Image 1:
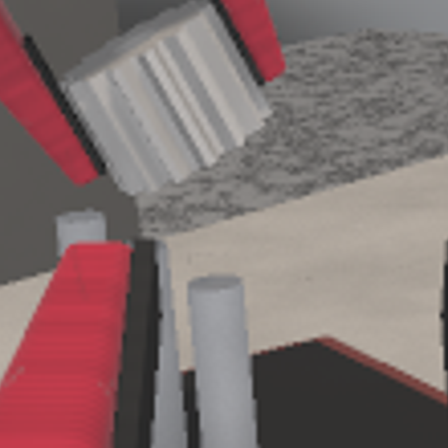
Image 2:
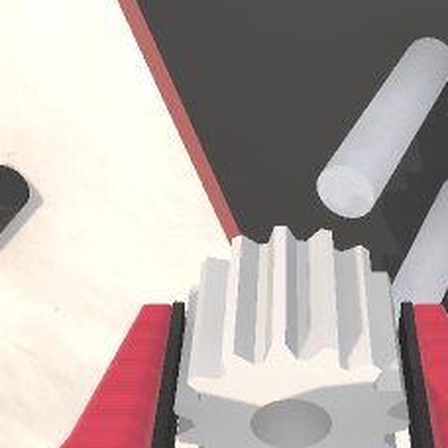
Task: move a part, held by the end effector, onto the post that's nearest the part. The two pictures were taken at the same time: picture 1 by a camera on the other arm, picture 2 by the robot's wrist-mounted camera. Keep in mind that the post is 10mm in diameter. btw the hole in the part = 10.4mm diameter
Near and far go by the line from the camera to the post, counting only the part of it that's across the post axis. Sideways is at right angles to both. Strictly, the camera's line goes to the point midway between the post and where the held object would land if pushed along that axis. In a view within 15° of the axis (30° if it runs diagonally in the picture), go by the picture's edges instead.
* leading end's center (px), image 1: (196, 149)
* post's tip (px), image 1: (214, 282)
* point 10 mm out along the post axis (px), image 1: (209, 228)
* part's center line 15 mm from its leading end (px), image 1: (154, 75)
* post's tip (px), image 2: (345, 192)
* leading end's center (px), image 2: (291, 305)
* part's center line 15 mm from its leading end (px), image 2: (291, 383)
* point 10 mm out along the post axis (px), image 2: (322, 228)
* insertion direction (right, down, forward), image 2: [0.40, -0.65, 0.64]
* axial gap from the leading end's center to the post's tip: 23 mm
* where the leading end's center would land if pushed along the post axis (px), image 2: (347, 214)
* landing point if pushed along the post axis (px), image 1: (208, 276)
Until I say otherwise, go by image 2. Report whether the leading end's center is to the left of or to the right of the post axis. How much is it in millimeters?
right, 2 mm
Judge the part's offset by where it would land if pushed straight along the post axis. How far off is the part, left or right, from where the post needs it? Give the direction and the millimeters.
2 mm right
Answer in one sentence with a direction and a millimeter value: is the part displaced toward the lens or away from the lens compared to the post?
It is displaced 4 mm away from the lens.
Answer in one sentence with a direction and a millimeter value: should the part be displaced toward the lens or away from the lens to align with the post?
It should be displaced 4 mm toward the lens.
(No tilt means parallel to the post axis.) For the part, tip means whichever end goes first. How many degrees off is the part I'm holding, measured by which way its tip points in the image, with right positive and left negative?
-21°
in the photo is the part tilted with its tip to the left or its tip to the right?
left
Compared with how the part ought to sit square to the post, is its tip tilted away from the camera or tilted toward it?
Away from the camera
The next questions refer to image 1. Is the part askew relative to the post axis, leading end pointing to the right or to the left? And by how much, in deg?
right, 24 degrees
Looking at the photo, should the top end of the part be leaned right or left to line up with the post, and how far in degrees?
Right, 24°
